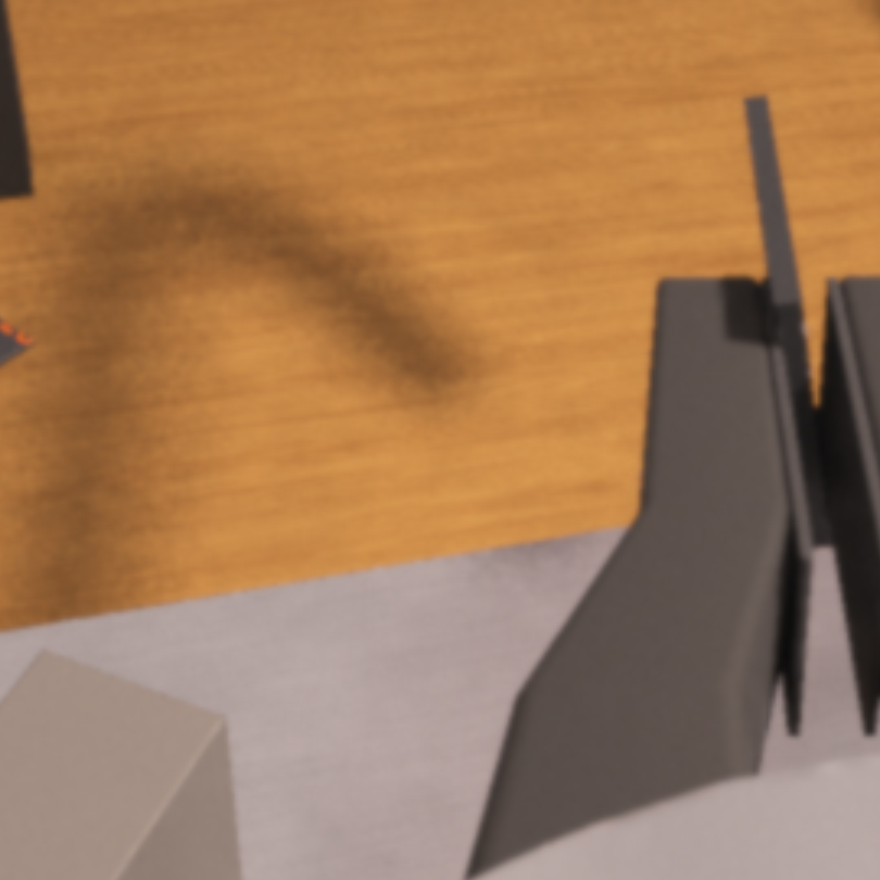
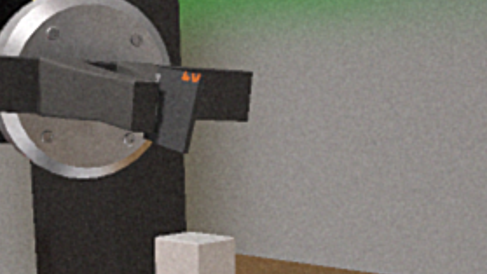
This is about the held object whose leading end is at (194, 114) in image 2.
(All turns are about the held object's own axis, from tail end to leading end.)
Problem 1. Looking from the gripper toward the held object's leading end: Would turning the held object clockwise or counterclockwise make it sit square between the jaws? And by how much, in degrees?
9° clockwise
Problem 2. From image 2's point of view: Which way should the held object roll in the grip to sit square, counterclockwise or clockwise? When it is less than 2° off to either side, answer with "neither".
counterclockwise
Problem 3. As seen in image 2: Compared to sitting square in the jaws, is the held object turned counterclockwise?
no
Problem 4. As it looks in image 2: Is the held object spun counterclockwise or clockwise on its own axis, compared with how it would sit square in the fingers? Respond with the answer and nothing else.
clockwise
